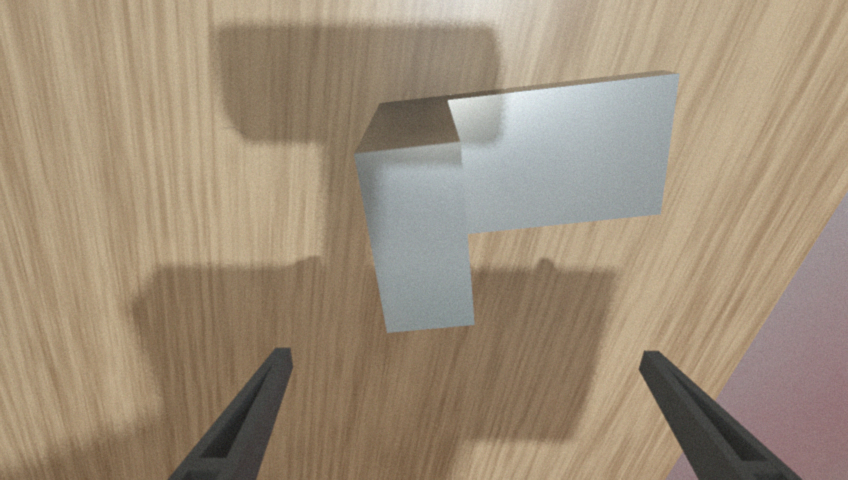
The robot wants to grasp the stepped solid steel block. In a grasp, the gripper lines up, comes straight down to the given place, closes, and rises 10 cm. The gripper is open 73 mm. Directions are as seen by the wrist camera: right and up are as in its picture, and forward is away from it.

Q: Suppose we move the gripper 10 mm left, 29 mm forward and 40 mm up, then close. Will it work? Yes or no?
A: Yes

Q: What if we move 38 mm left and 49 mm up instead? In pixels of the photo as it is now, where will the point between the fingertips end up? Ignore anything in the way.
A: (287, 124)

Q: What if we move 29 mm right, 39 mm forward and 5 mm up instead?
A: (554, 305)

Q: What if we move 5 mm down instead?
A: (467, 382)
